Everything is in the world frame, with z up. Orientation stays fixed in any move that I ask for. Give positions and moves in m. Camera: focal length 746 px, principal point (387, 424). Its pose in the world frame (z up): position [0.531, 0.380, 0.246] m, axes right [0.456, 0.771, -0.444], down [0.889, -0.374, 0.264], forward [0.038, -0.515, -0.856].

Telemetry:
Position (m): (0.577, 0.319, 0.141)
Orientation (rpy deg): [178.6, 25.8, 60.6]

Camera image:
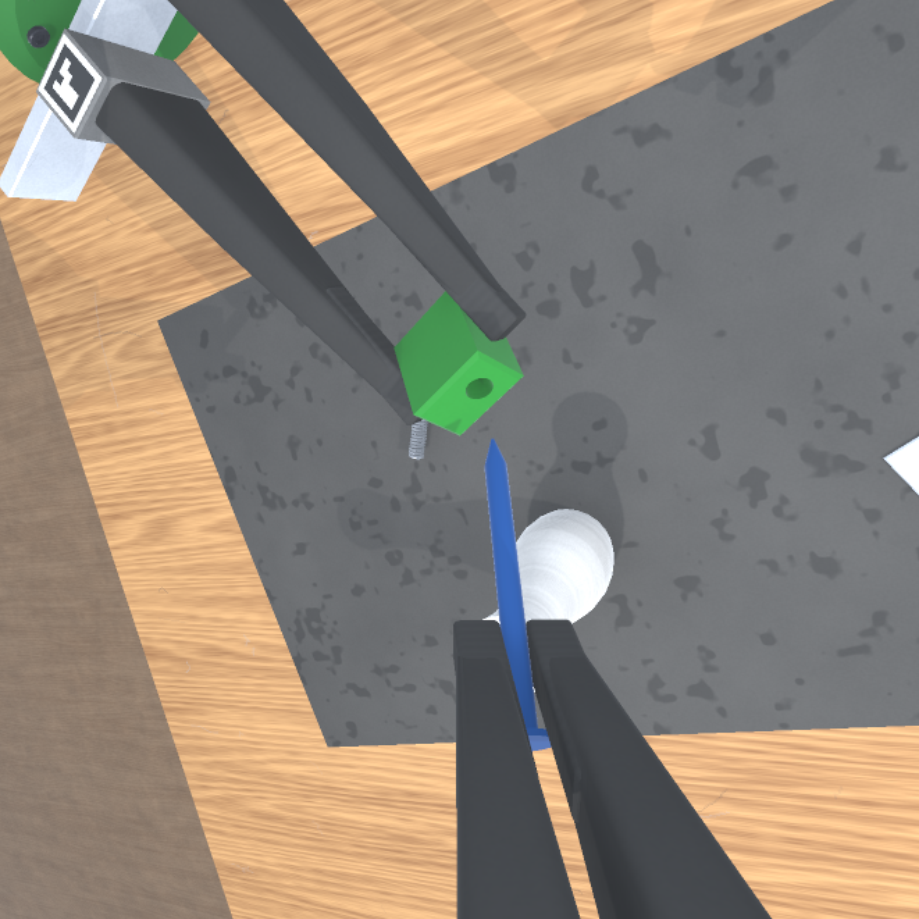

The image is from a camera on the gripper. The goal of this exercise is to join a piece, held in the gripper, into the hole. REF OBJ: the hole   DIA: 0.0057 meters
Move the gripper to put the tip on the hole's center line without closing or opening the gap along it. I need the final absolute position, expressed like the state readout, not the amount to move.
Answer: (0.575, 0.321, 0.142)
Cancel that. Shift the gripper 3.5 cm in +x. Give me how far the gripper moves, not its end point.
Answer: (0.035, 0.000, 0.000)
